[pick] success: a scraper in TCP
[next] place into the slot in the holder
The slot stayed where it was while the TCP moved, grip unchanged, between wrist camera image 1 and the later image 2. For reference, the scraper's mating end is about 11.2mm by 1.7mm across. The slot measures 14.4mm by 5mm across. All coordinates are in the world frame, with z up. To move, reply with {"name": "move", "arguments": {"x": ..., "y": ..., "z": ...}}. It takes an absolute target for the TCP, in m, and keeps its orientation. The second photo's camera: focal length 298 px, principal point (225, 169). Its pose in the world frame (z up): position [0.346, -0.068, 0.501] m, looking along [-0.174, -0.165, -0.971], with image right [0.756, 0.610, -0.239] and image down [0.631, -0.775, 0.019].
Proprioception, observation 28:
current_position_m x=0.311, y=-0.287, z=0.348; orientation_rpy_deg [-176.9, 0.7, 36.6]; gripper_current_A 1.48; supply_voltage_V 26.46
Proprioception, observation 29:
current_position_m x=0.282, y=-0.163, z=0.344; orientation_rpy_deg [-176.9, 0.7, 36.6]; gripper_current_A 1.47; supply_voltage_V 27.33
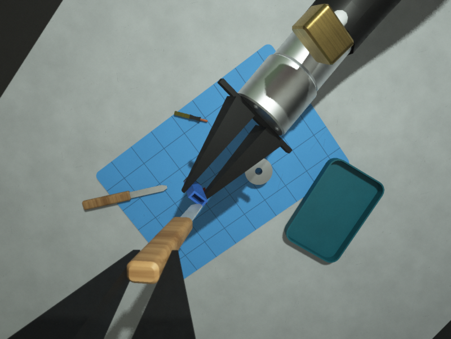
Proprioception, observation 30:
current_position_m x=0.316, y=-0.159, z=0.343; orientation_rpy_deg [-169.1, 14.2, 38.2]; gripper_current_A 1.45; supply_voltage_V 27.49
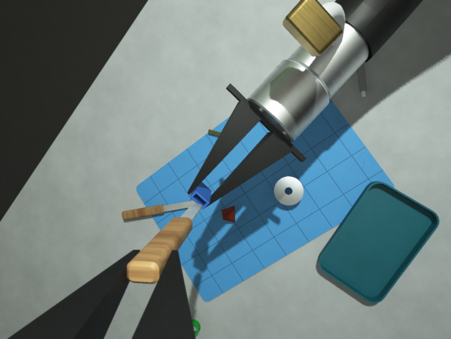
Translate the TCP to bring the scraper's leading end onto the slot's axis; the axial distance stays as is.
{"name": "move", "arguments": {"x": 0.316, "y": -0.157, "z": 0.343}}
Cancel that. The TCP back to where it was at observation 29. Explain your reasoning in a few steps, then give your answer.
Now at x=0.316, y=-0.159, z=0.343
Move by x=-0.034, y=-0.004, z=0.001
x: 0.316 - 0.034 = 0.282
y: -0.159 - 0.004 = -0.163
z: 0.343 + 0.001 = 0.344
So: {"name": "move", "arguments": {"x": 0.282, "y": -0.163, "z": 0.344}}
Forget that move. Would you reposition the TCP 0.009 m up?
{"name": "move", "arguments": {"x": 0.316, "y": -0.159, "z": 0.352}}
